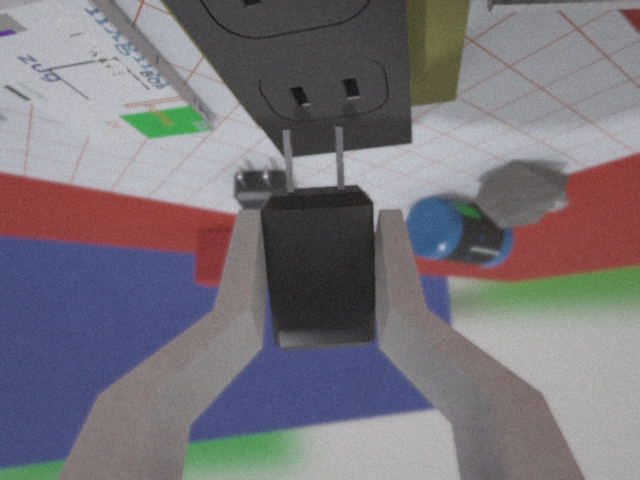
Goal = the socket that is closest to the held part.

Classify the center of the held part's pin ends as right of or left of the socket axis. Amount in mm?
Left, 3 mm
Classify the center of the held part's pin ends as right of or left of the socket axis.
Left
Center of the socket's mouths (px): [325, 93]
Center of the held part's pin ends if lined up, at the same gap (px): [325, 118]
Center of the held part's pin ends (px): [312, 126]
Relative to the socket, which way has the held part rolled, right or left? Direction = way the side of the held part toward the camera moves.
Right
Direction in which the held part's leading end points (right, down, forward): [-0.06, -0.95, -0.29]
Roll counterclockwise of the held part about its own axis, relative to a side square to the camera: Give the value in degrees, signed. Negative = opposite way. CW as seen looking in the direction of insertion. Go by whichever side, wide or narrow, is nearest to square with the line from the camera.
0
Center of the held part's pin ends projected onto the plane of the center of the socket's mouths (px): [312, 101]
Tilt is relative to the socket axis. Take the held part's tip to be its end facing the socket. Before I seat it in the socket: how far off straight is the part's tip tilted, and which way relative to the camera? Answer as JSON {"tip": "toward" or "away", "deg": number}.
{"tip": "toward", "deg": 31}
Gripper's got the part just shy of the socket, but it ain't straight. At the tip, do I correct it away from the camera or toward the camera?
Away
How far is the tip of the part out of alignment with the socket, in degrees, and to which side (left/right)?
2 degrees, left
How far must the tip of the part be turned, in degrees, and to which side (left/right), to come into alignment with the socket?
2 degrees, right
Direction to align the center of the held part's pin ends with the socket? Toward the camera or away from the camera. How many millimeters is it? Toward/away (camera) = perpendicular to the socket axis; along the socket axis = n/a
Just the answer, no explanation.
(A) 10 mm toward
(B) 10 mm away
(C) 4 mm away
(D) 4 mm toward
D
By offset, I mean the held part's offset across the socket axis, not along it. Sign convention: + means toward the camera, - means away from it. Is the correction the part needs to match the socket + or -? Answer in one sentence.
The correction is +.
